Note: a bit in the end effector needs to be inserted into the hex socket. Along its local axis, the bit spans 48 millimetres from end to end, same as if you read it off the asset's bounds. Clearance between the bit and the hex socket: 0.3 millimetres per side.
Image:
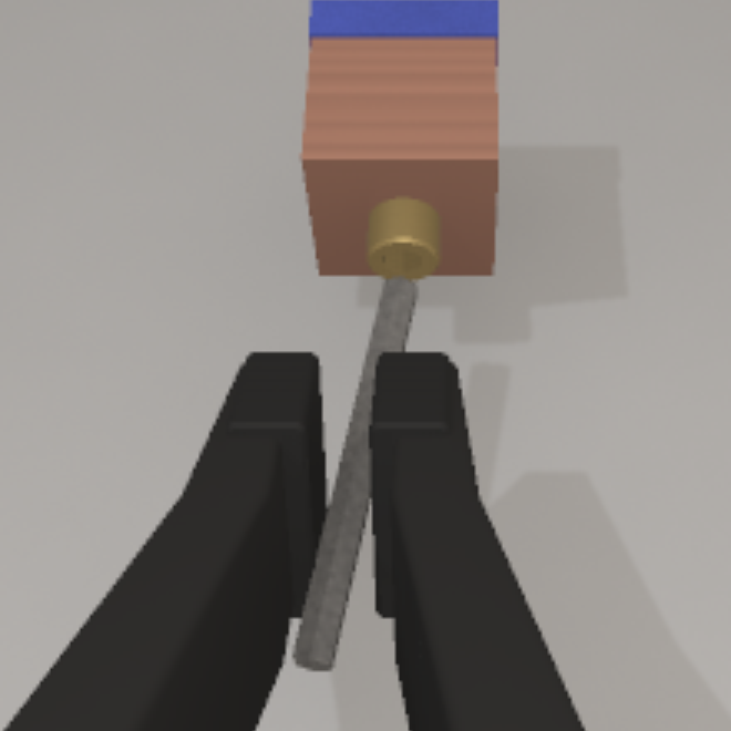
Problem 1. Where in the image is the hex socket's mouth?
(403, 262)
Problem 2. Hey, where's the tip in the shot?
(401, 286)
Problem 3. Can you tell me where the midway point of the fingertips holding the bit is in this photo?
(352, 446)
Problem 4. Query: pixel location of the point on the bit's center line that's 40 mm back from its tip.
(329, 591)
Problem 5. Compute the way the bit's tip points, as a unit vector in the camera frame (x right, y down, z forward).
[0.17, -0.83, 0.53]
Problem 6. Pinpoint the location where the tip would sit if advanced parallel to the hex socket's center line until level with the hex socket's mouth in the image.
(402, 262)
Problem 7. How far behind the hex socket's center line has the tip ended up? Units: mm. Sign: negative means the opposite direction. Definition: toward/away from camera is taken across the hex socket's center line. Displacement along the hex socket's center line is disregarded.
0
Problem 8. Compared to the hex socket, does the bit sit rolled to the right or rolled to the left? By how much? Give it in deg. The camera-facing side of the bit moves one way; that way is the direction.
Hard to tell from this view: somewhere between 11 degrees left and 24 degrees right. I'd look again from closer, or from another side.
